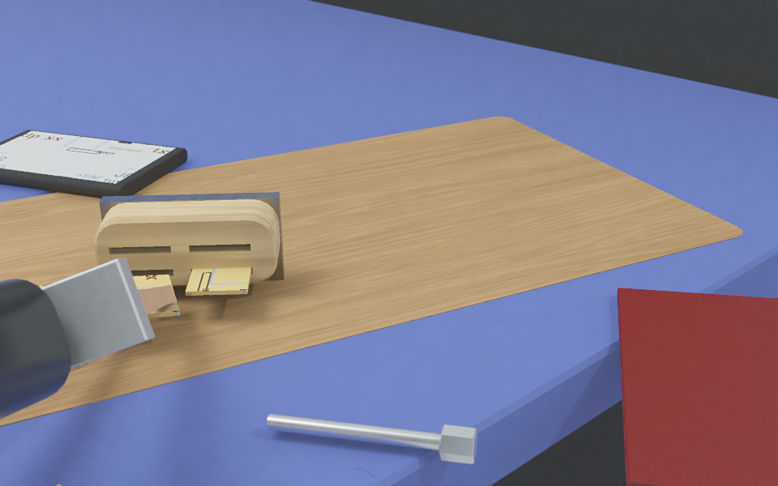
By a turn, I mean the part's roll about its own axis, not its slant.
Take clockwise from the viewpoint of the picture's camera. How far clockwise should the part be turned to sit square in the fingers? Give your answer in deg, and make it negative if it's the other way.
-29
